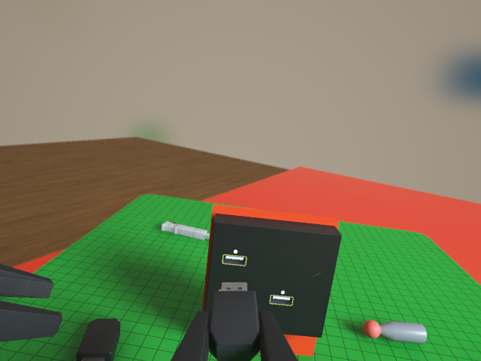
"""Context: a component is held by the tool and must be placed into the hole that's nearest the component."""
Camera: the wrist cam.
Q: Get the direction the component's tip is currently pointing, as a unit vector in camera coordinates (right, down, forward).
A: [0.00, -0.24, 0.97]
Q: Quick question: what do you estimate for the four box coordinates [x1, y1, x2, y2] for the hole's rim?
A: [222, 255, 246, 265]
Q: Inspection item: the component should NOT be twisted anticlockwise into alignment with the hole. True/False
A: True
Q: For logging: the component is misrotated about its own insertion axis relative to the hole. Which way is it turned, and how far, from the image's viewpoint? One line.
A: counterclockwise 7 degrees
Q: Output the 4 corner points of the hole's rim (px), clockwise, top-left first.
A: (223, 255), (246, 257), (245, 265), (222, 262)
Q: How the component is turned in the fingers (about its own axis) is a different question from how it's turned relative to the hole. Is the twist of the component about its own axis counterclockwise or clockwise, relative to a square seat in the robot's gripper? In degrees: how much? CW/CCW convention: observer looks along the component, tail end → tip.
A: 1° counterclockwise
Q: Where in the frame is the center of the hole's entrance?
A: (234, 260)
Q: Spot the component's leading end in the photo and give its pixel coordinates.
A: (234, 286)
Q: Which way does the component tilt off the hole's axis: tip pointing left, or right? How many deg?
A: 0°
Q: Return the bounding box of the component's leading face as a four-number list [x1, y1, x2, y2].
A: [221, 282, 247, 290]
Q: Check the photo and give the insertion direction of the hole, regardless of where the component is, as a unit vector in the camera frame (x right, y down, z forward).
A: [0.00, -0.25, 0.97]
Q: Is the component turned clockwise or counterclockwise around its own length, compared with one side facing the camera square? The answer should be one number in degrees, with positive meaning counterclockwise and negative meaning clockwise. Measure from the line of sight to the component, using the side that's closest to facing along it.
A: 1
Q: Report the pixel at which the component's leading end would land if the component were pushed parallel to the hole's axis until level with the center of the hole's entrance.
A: (234, 260)
